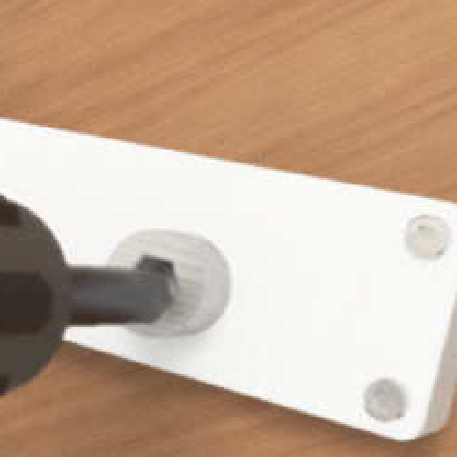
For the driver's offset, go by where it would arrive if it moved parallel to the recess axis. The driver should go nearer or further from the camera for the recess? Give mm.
Further, 2 mm.
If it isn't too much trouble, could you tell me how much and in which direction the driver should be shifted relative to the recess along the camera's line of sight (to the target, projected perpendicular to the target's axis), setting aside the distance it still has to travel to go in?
2 mm away from the camera
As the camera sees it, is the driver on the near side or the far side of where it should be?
the near side
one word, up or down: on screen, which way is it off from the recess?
down
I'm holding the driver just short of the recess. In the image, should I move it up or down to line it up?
up
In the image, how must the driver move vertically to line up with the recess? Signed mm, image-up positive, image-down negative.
+2 mm
